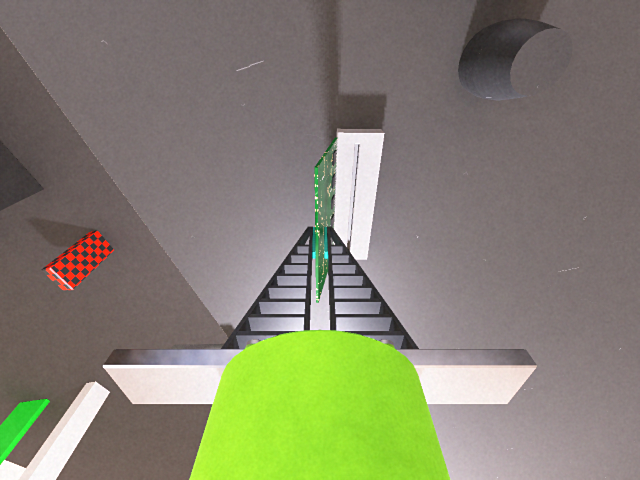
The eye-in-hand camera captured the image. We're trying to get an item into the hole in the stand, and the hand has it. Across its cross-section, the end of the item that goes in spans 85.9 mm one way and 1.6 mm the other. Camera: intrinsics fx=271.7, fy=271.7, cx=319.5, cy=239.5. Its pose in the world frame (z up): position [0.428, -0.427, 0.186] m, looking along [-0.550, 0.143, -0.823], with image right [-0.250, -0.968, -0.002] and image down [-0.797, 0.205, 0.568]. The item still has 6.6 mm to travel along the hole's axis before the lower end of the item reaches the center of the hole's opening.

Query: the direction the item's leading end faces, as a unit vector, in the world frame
[-0.06, -0.21, -0.98]
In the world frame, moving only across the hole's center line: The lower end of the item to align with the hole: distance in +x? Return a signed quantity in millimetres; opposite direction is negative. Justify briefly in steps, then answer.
Move right ≈ 11.9 mm, along [-0.07, -1.00, 0.00]
Move away from the camera ≈ 8.7 mm, along [-1.00, 0.07, 0.00]
x: 11.9 × -0.07 + 8.7 × -1.0 = -9.5 mm
Answer: -9.5
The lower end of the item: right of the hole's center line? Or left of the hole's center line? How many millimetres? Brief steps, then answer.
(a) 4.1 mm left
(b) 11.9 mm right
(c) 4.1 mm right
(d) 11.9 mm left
Leading end at (334, 202), hole at (352, 206)
Gap along the axis ≈ 6.6 mm
Pushed straight in, it lands at (333, 197)
Its miss has a component of 16.8 px left
Scale that way ≈ 1.41 px/mm
Offset = 16.8 / 1.41 = 11.9 mm
Answer: d
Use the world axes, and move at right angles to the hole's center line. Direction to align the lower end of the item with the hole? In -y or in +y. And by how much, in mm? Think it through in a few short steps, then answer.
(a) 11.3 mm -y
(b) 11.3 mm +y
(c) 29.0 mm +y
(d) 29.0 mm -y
Move right ≈ 11.9 mm, along [-0.07, -1.00, 0.00]
Move away from the camera ≈ 8.7 mm, along [-1.00, 0.07, 0.00]
y: 11.9 × -1.0 + 8.7 × 0.07 = -11.3 mm
Answer: a
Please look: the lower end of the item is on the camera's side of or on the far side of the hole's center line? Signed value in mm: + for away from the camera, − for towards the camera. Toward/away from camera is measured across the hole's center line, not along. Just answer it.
-8.7
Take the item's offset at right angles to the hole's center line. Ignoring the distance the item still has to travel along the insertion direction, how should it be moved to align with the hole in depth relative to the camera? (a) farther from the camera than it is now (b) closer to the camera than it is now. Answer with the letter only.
a
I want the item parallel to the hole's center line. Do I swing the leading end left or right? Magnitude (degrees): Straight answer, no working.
Left, 12°
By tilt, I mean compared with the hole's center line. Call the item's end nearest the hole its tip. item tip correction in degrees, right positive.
-12
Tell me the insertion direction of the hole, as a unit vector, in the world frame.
[0.00, 0.00, -1.00]
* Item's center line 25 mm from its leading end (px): (327, 220)
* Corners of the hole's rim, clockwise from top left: (355, 146), (359, 146), (349, 252), (346, 252)
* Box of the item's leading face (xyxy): [331, 140, 337, 250]
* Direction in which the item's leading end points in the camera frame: [0.22, -0.55, 0.81]
